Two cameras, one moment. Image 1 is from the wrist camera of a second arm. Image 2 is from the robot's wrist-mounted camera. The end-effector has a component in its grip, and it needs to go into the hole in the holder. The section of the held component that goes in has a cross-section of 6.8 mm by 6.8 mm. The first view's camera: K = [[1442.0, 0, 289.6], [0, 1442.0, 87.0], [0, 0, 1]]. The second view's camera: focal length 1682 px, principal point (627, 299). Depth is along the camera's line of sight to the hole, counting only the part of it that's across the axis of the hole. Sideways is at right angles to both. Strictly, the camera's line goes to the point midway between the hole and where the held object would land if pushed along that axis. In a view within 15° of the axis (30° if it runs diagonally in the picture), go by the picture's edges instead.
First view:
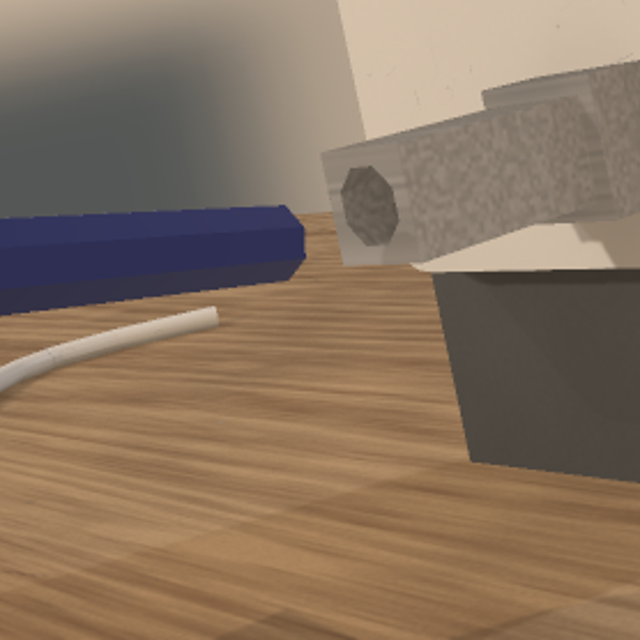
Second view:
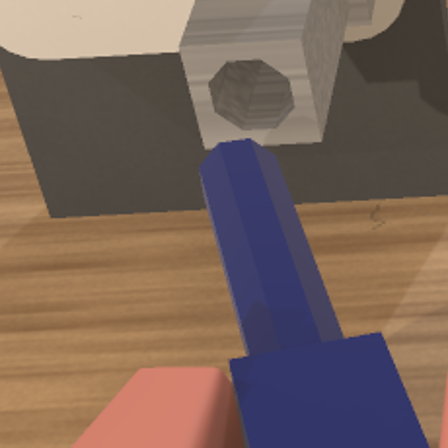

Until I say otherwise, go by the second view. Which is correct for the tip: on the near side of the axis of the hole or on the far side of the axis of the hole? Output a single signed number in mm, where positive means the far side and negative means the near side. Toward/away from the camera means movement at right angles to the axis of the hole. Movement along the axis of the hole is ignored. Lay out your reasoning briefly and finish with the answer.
The second view: tip at (238, 173), hole at (251, 95)
The first view: tip at (277, 243), hole at (369, 206)
Let g be the gap along the axis, d the offset away from the second view's camera, and s the offset to the right in the second view
s ≈ 0.8 mm
In the second view it looks 7.1 mm out along the axis: 0.56 g + 0.83 d = 7.1
In the first view it looks 0.8 mm across the axis (down is positive): 0.85 d + 0.52 s = 0.8
Solving: g = 12.0 mm, d = 0.5 mm
Final answer: 0.5
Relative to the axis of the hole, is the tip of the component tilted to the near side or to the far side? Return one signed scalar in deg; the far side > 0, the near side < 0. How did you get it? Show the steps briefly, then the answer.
Tip at (238, 173)
30 mm back along its center line: (287, 324)
If it were straight, that would be at (177, 396)
The difference has a component of 80.6 px to the near side
At about 9.74 px/mm, that's 80.6 / 9.74 = 8.3 mm
Its back end leans asin(8.3 / 30) = 16° that way, so its tip points to the far side
Final answer: 16
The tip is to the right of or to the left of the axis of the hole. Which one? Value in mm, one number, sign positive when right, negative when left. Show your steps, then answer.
Tip at (238, 173), hole at (251, 95)
Gap along the axis ≈ 12.0 mm
Pushed straight in, it lands at (258, 101)
Its miss has a component of 8.1 px right
Scale that way ≈ 10.72 px/mm
Offset = 8.1 / 10.72 = 0.8 mm
Final answer: 0.8
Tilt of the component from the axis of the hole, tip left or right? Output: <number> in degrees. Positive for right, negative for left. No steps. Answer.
-12
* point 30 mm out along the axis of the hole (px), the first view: (106, 285)
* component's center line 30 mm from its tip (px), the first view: (43, 262)
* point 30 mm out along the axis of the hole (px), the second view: (196, 291)
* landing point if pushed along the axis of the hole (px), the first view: (374, 213)
